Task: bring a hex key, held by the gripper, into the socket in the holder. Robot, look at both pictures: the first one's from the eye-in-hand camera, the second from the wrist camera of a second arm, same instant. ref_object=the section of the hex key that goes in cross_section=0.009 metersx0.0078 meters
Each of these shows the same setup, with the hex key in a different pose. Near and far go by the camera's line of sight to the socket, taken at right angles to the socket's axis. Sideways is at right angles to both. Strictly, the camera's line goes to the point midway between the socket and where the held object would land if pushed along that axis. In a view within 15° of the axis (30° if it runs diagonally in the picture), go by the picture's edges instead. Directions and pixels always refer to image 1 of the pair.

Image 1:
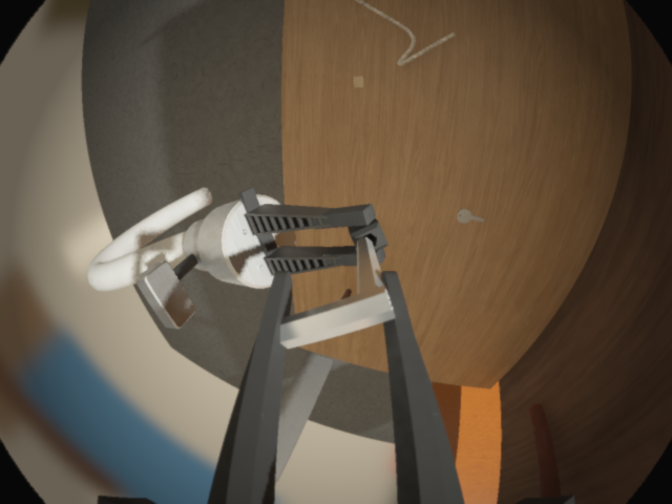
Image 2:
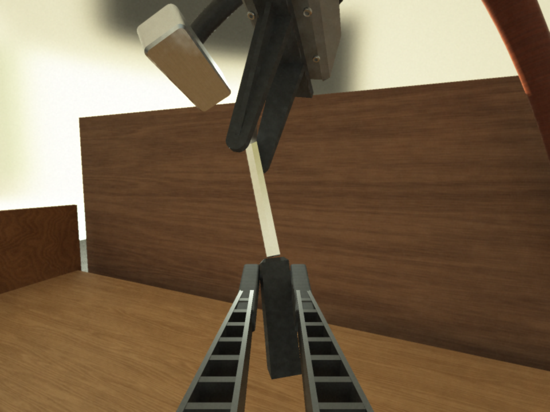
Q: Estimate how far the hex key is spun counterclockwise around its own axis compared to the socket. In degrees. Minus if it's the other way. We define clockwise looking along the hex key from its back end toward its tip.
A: -4
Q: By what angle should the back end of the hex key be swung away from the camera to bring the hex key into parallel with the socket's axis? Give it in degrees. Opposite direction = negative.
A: 6
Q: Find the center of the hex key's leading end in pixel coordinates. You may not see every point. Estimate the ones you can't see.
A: (364, 244)
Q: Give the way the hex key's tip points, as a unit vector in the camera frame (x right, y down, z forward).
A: [0.08, -0.24, 0.97]

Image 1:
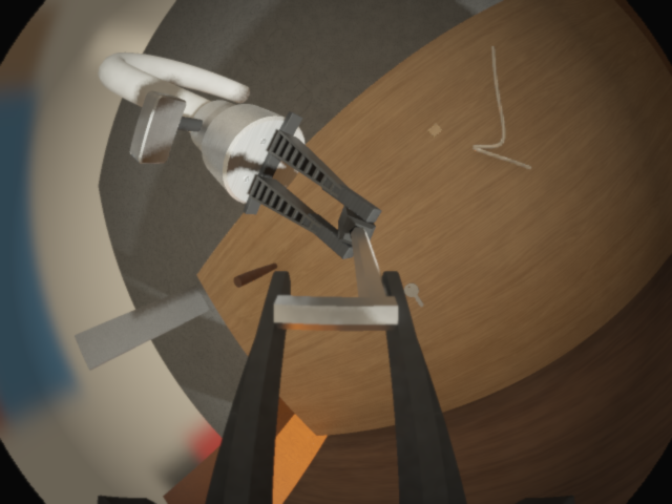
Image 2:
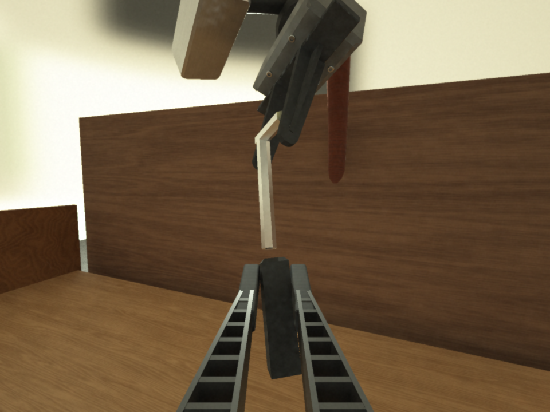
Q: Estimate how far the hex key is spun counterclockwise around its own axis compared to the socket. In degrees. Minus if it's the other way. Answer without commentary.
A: 21
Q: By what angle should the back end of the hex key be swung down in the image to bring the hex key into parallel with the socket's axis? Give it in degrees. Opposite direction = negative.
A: -2
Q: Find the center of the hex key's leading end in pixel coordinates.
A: (358, 233)
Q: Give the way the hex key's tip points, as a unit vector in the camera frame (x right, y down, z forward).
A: [0.02, -0.35, 0.94]

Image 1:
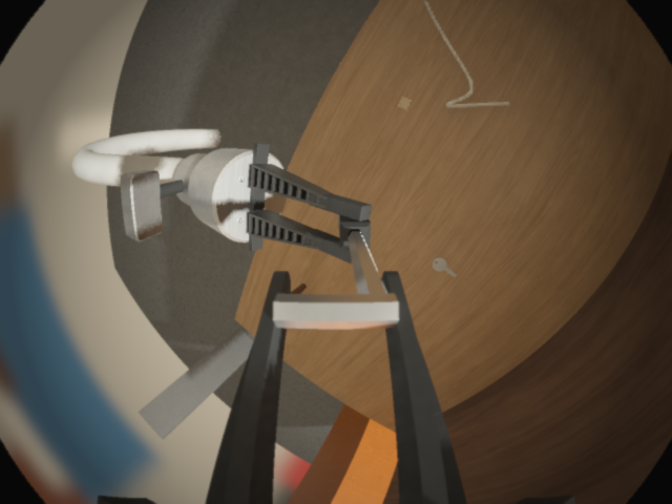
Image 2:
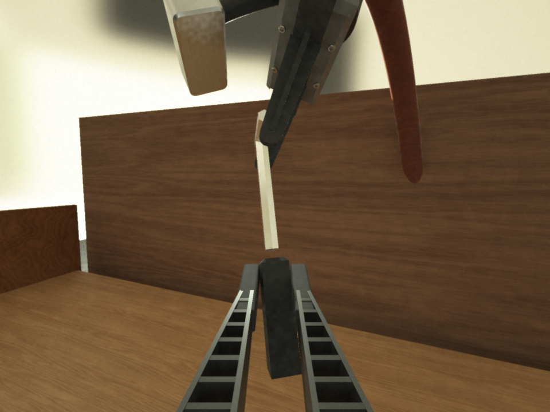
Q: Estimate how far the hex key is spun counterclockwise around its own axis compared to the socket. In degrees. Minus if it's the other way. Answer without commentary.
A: 0
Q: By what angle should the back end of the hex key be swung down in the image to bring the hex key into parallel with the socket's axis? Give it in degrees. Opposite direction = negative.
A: 0
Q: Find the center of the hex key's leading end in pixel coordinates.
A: (355, 238)
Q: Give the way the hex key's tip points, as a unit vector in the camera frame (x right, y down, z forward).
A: [0.00, -0.31, 0.95]

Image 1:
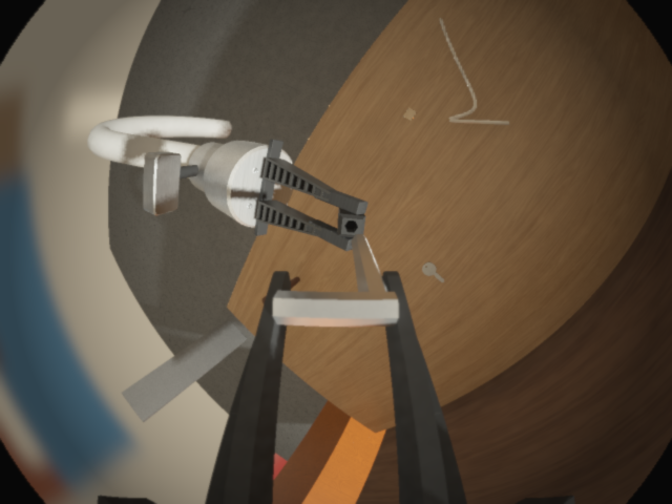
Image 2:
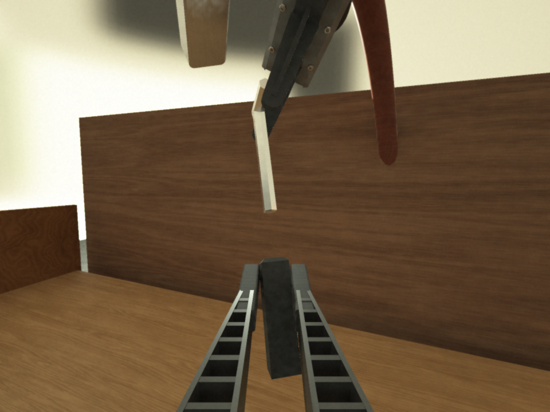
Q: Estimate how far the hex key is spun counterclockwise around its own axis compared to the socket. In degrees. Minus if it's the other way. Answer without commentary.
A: 5
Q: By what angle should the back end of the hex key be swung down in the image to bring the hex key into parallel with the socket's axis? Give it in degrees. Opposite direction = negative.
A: 1
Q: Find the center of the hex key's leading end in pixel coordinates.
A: (359, 240)
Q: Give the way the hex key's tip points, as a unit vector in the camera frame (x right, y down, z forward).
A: [0.03, -0.28, 0.96]

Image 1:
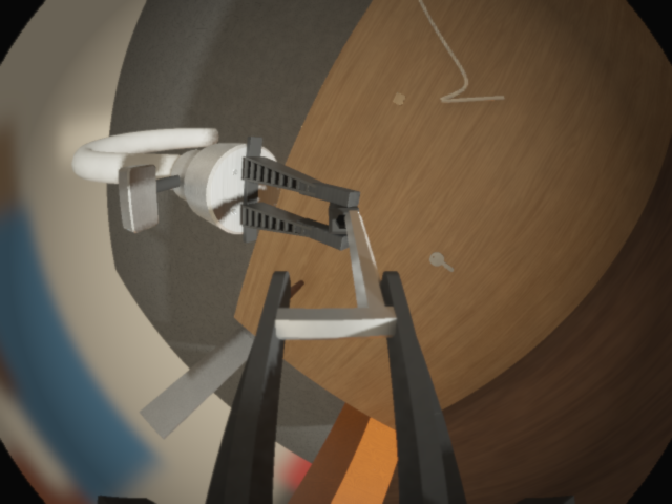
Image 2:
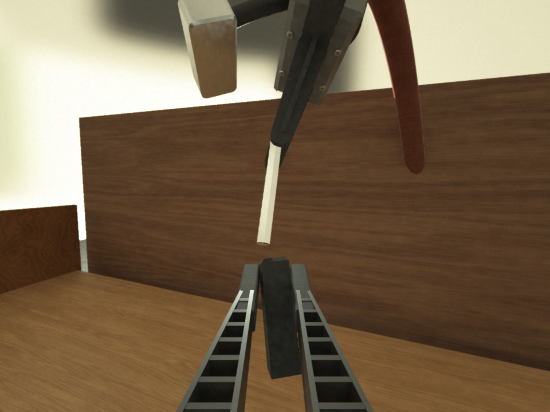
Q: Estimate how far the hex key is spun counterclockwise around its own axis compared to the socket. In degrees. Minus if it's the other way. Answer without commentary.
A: 0
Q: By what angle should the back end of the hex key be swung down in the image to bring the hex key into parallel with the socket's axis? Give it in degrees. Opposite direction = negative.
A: -13
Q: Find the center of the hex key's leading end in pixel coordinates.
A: (353, 217)
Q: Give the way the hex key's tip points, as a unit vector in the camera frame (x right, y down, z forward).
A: [-0.02, -0.50, 0.86]

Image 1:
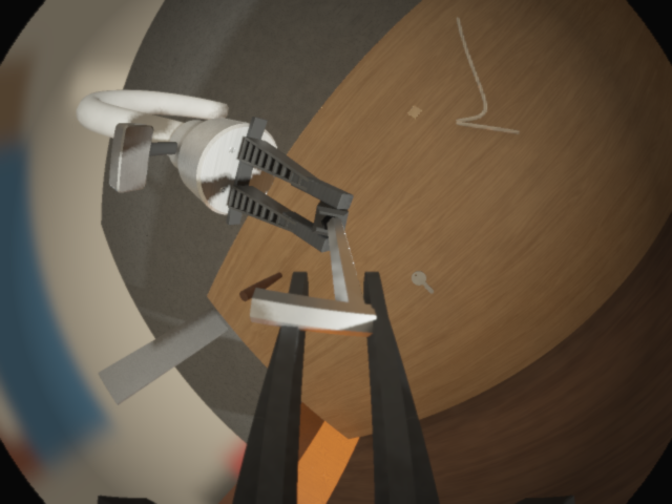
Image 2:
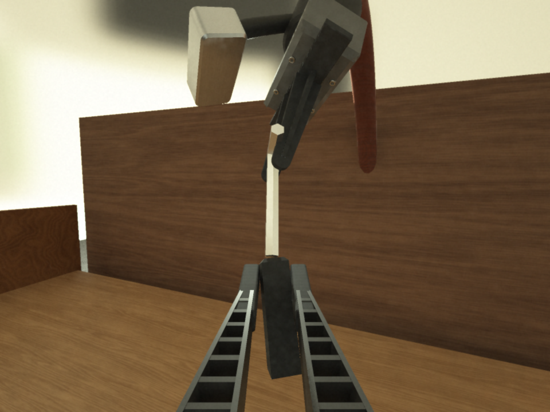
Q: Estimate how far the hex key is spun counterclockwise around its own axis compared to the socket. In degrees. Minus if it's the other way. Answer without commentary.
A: -1
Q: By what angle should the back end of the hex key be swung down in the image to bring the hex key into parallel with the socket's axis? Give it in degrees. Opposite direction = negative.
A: -8
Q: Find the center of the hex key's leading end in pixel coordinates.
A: (335, 224)
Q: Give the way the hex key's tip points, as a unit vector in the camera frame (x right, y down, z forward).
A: [-0.07, -0.44, 0.90]
